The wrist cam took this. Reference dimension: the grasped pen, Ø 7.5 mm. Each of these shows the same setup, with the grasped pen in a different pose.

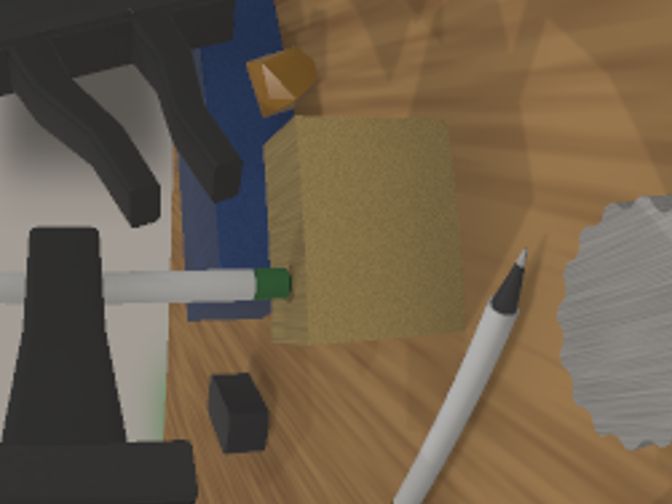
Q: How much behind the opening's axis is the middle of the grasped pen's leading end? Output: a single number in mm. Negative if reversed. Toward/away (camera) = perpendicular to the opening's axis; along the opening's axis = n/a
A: 0
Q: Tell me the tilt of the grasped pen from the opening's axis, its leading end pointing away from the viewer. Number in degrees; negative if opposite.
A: 0

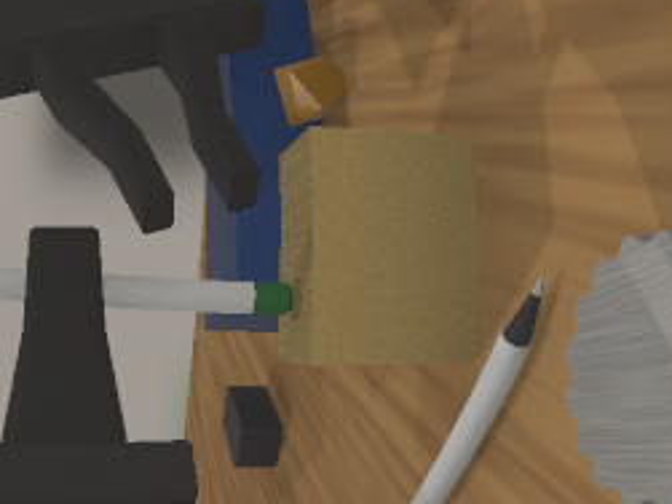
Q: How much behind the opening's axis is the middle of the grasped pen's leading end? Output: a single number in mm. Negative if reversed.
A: 3
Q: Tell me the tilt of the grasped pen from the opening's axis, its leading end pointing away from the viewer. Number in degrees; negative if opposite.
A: -1

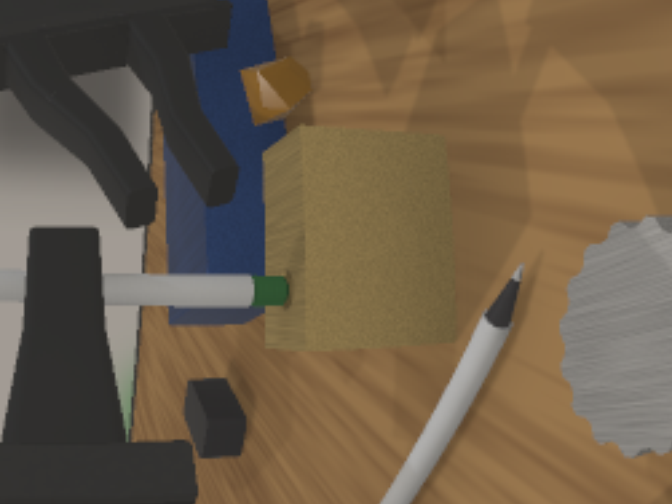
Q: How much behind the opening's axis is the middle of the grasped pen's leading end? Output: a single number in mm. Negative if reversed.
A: 0
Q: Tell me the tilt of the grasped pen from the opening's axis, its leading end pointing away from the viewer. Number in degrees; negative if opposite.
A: 0

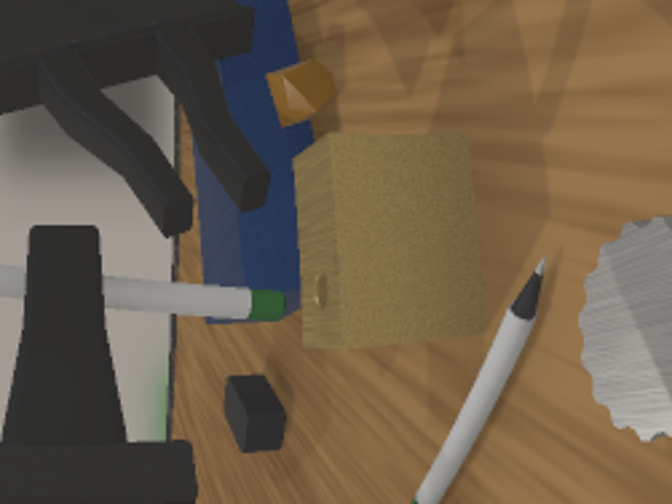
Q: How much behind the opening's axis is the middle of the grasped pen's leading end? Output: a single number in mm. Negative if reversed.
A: -4
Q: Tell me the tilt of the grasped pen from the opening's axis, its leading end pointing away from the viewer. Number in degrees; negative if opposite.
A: 4

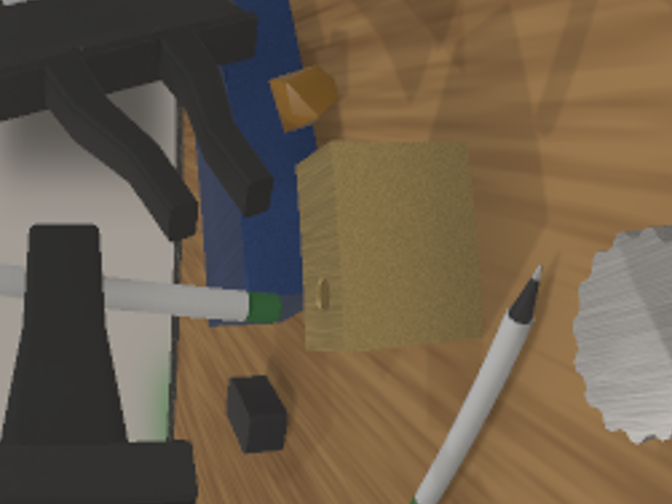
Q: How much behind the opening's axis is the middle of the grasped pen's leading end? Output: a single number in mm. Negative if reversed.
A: -5
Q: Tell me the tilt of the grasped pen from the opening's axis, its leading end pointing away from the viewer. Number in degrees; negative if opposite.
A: 7

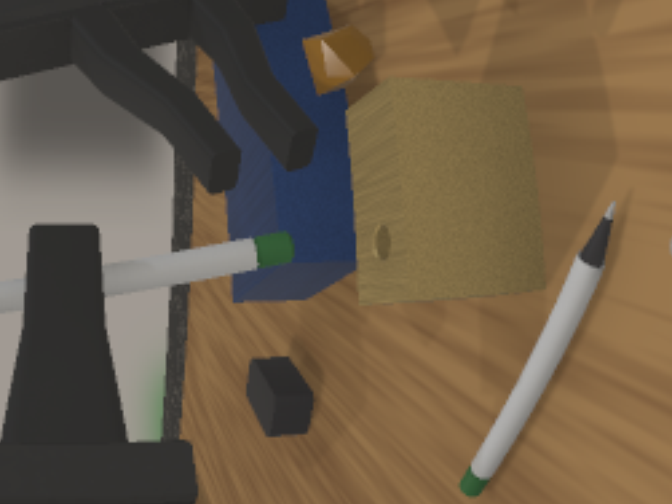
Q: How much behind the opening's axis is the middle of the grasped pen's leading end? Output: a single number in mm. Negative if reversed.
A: 2
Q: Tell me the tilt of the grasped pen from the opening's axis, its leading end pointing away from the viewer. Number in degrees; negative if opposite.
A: -5

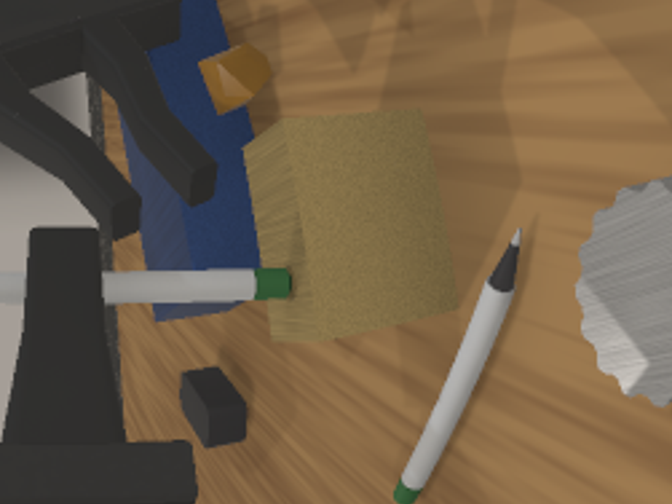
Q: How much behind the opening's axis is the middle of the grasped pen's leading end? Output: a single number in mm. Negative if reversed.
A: -3
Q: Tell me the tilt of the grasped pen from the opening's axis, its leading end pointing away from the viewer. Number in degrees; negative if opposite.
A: -6

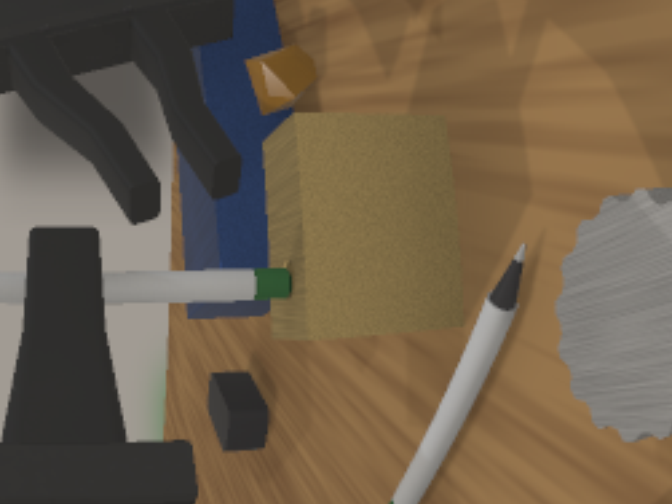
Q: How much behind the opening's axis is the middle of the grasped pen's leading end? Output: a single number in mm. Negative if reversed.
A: -1
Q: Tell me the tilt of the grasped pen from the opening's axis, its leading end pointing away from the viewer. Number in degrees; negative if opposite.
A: -1
